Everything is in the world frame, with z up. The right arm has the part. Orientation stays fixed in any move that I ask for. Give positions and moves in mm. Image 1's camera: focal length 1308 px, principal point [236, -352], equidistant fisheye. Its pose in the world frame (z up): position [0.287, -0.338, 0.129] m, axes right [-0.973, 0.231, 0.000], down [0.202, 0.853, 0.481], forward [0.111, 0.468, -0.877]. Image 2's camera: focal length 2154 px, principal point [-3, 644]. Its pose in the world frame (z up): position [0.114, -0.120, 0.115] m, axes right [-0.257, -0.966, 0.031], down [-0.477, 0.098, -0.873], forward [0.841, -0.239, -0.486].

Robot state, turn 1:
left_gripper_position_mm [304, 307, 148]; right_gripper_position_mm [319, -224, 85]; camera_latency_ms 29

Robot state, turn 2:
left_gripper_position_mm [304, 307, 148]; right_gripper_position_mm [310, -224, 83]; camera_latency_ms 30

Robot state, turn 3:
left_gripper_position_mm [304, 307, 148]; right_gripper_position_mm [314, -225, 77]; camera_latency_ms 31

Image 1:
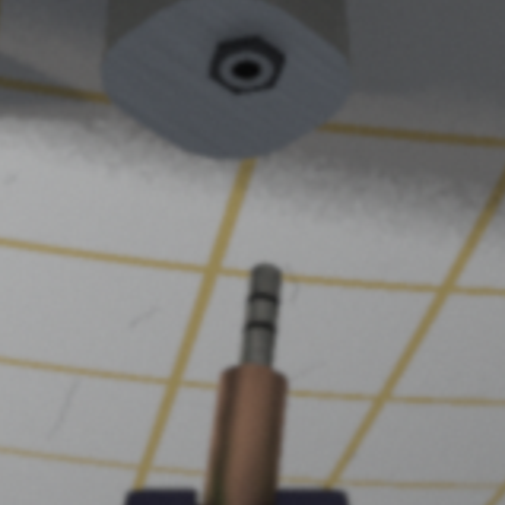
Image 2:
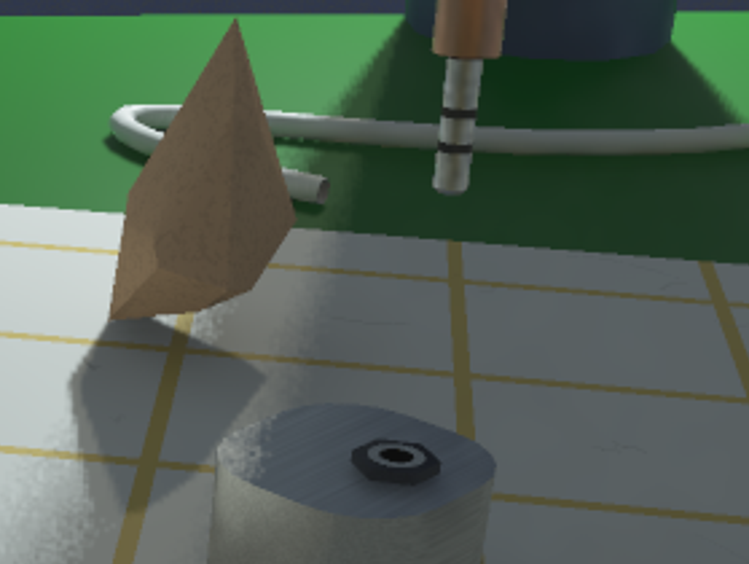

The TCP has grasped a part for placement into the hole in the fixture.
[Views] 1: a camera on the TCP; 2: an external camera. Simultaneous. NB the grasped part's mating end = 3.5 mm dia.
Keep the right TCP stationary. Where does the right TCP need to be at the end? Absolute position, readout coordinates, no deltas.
[314, -225, 77]
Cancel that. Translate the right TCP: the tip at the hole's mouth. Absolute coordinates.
[316, -224, 46]
